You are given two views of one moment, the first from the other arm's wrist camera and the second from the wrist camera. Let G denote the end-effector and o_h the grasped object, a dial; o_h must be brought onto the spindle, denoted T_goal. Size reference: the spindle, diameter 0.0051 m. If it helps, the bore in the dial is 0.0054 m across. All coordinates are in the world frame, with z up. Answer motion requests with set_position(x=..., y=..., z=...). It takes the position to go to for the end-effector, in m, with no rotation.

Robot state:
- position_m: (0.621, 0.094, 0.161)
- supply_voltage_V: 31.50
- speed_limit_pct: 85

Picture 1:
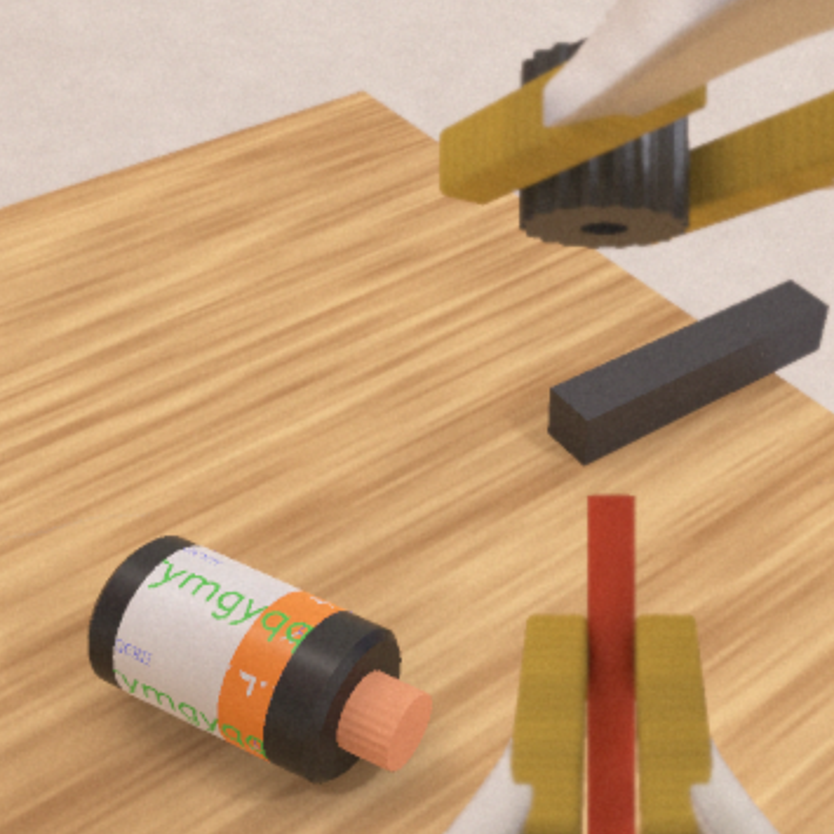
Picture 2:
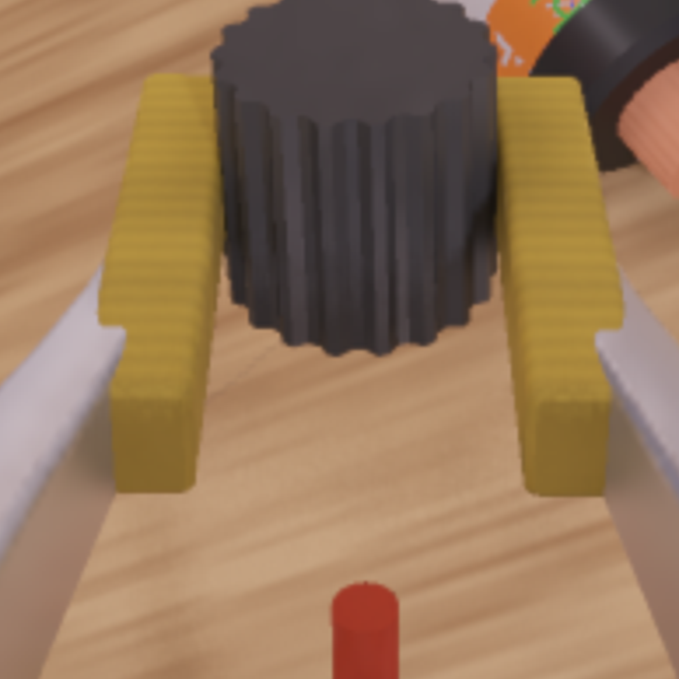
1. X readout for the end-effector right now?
0.621
